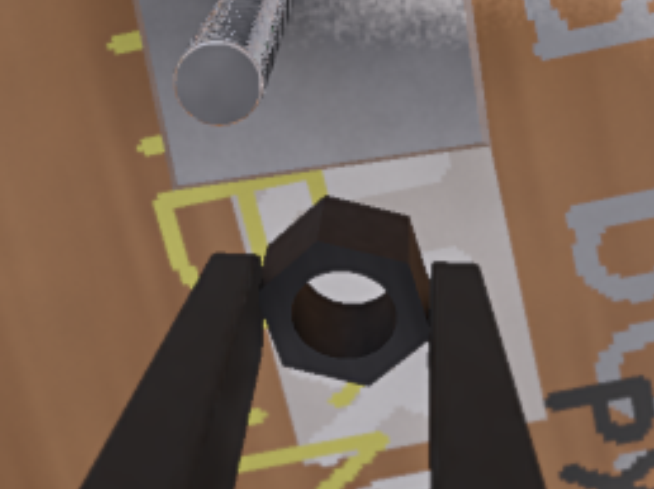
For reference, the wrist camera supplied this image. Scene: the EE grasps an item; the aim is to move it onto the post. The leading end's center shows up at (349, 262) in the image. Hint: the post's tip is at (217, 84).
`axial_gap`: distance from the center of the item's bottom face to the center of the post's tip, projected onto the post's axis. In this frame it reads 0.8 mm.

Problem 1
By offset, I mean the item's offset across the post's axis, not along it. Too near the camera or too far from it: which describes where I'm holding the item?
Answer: Too far from it.
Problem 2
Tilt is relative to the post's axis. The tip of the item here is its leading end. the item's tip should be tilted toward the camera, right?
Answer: no
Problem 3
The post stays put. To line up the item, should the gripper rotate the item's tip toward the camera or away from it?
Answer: Rotate the tip 8° away from the camera.
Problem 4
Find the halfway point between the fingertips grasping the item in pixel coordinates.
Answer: (345, 301)
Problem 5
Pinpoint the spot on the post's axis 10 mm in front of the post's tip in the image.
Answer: (187, 146)
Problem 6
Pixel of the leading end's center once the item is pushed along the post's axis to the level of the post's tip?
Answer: (350, 256)
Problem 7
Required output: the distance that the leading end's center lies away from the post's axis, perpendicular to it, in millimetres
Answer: 15
